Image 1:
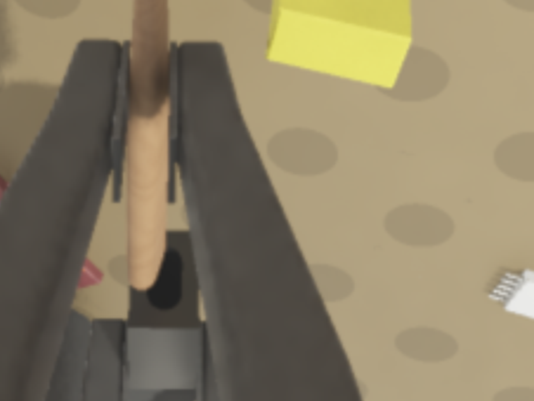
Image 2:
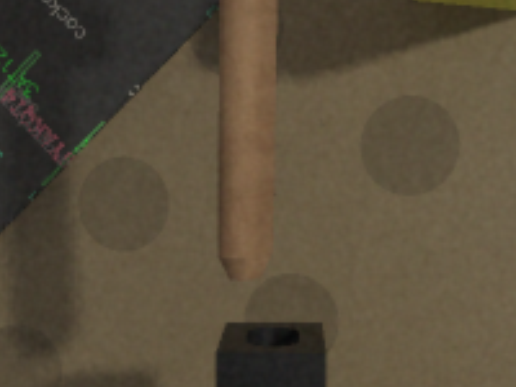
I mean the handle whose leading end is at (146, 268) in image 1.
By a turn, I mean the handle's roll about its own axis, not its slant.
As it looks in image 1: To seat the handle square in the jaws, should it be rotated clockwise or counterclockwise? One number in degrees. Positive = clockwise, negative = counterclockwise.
-16
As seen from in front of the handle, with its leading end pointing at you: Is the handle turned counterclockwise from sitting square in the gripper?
yes
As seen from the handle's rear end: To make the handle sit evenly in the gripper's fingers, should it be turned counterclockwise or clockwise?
counterclockwise
